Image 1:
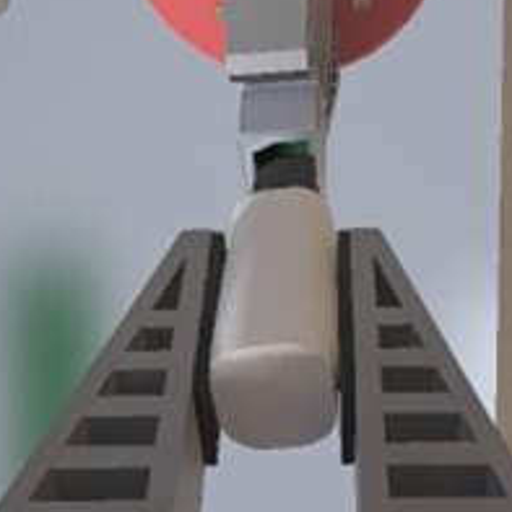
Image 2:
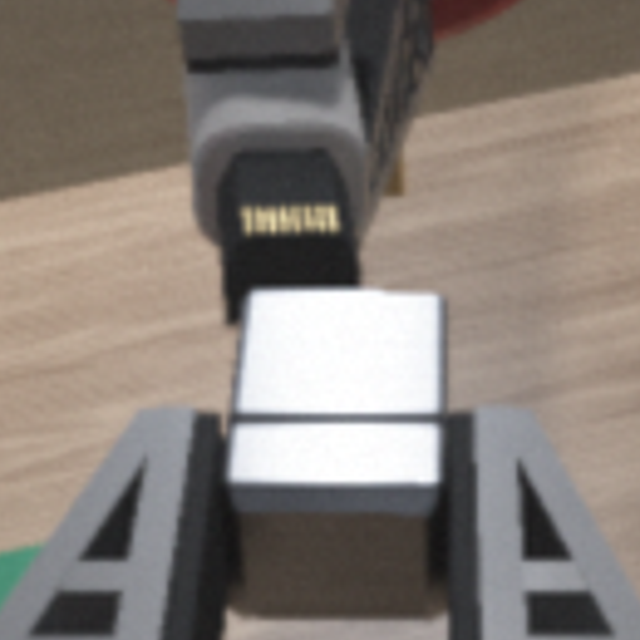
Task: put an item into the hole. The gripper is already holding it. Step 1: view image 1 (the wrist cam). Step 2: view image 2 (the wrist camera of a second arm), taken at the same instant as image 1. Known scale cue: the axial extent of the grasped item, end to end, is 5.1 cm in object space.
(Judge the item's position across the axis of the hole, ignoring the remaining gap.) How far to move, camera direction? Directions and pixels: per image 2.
2.4 mm toward the camera.
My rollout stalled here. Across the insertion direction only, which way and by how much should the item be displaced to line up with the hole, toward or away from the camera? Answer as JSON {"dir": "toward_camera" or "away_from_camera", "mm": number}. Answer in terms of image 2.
{"dir": "toward_camera", "mm": 2.4}
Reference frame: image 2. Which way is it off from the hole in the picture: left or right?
Left
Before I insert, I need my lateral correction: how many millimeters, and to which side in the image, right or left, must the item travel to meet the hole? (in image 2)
5.2 mm, right
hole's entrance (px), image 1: (283, 170)
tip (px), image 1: (288, 191)
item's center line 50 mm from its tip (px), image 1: (274, 394)
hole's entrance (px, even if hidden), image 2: (347, 360)
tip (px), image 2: (292, 281)
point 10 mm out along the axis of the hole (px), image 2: (351, 287)
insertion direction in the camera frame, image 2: [-0.01, 0.68, -0.73]
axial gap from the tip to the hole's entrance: 13.4 mm
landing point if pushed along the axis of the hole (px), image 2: (283, 377)
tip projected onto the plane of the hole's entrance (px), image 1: (290, 144)
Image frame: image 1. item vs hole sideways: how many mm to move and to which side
1.1 mm, left
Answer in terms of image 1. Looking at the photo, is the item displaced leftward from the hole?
No
